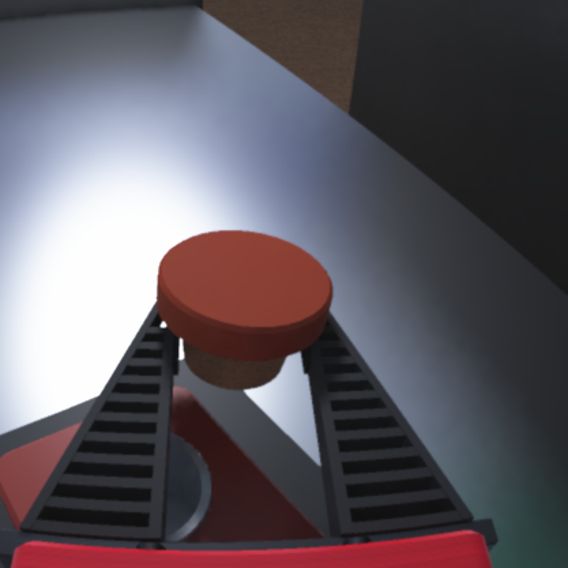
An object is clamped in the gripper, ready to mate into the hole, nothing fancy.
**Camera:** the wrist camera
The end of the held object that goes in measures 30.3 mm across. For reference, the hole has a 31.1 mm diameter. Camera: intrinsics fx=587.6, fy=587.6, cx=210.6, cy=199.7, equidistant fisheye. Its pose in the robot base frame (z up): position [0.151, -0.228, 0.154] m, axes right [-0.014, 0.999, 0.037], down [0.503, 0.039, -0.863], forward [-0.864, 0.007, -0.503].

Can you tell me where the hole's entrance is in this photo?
(133, 484)

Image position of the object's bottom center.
(233, 354)

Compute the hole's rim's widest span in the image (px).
137

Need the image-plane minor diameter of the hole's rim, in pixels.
112

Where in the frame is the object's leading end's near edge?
(236, 390)

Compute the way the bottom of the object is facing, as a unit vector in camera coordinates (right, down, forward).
[-0.10, 0.89, 0.45]

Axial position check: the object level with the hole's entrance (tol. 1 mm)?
no

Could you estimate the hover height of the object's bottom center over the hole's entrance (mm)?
6.4

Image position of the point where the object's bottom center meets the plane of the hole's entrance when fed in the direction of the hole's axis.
(231, 370)

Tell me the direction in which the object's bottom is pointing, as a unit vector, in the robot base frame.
[0.05, -0.06, -1.00]

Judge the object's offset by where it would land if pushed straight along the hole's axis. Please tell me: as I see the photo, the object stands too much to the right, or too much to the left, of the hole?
Too much to the right

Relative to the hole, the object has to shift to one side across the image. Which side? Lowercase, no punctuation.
left

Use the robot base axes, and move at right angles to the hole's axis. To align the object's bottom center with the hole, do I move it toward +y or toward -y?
-y

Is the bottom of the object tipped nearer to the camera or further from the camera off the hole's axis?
nearer

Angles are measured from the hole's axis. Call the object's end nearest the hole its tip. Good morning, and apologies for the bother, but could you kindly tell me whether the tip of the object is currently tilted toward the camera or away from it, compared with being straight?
Toward

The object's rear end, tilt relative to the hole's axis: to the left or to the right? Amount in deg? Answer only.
4° right

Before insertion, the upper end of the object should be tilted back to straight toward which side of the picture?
Left

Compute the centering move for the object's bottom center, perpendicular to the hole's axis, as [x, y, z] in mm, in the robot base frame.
[37.8, -22.7, 0.0]

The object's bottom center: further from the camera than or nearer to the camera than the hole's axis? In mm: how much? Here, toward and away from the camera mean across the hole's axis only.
37.0 mm further

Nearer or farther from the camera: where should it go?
nearer
